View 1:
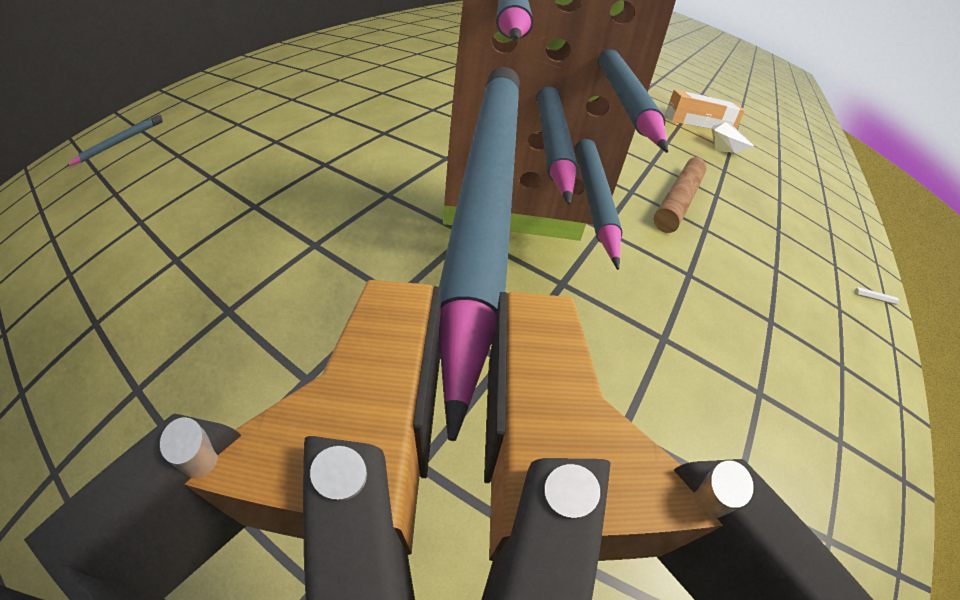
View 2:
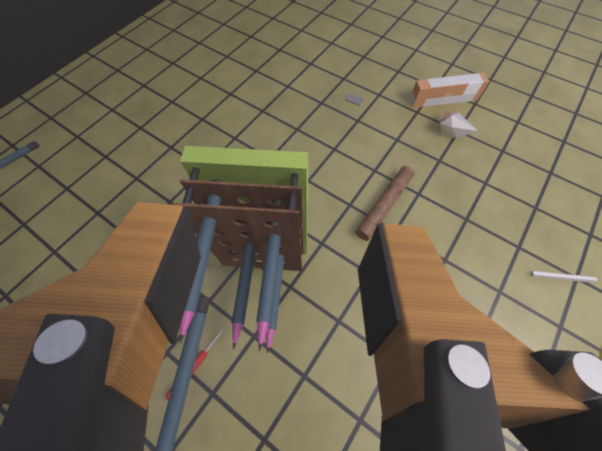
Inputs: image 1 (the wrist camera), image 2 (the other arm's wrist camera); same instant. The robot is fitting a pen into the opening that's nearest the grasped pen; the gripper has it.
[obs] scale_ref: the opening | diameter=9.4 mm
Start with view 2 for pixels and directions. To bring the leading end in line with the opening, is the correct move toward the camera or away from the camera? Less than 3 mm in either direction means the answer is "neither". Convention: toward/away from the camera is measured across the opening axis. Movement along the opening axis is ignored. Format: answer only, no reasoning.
neither

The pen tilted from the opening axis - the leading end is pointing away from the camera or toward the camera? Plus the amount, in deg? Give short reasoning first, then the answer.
If it were straight, the pen would be seen about 80° from end-on
It's seen about 81° from end-on
Its rear end leans 81 - 80 = 1° away from the camera, so its leading end points toward the camera
Answer: toward, 1°

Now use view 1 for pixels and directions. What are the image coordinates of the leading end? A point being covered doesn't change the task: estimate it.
(503, 80)

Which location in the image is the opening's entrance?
(504, 41)

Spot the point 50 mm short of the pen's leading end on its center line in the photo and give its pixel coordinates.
(490, 167)

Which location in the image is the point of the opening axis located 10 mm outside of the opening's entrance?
(504, 48)

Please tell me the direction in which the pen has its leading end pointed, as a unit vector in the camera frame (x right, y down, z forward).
[0.07, -0.74, 0.67]

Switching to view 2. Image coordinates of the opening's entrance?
(217, 233)

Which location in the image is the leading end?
(203, 296)

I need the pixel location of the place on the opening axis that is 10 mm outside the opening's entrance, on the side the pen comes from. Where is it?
(214, 246)

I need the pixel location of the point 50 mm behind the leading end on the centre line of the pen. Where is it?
(180, 384)

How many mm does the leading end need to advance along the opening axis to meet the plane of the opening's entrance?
44.7 mm

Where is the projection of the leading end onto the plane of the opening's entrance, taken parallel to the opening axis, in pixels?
(217, 233)

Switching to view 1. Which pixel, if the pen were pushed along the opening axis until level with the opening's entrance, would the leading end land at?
(504, 42)

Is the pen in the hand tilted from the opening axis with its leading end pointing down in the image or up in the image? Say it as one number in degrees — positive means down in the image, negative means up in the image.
0
